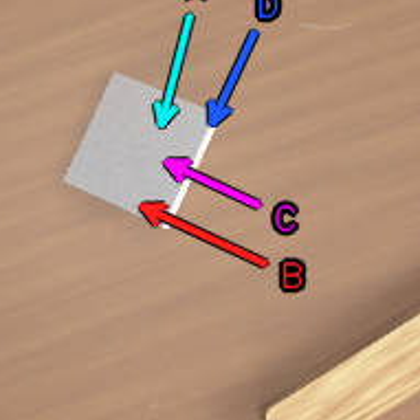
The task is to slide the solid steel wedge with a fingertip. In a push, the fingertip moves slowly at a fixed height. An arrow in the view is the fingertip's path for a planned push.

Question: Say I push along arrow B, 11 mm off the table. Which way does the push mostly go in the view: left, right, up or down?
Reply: left

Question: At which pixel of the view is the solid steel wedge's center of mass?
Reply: (152, 155)

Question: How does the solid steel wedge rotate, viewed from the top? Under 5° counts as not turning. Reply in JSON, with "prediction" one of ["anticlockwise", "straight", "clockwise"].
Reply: {"prediction": "clockwise"}
